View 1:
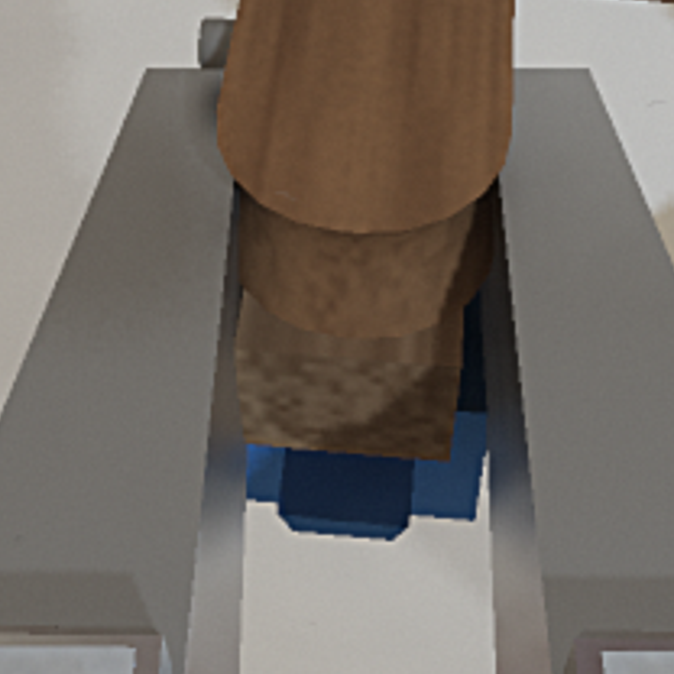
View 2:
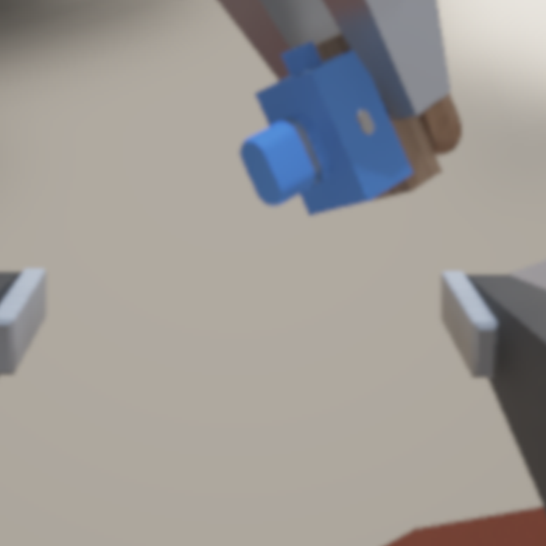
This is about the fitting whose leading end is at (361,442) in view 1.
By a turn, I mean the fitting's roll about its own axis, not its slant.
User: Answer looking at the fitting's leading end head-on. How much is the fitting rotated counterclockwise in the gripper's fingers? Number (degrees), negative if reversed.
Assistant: 5

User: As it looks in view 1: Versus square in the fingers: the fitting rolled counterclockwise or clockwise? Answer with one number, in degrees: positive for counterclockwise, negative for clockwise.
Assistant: -5
